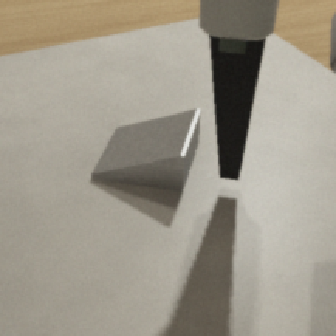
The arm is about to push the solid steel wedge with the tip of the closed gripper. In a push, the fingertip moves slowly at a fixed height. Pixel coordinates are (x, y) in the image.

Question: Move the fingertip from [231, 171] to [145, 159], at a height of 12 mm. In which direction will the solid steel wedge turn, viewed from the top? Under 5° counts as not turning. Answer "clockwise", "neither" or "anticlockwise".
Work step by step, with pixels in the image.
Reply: In the image, it goes mostly left.
The center of mass is at [158, 149]. Projected to the push's height, it's at [158, 144].
The push's line passes below the center of mass.
Pushing left, below the center of mass, turns it clockwise.
Answer: clockwise
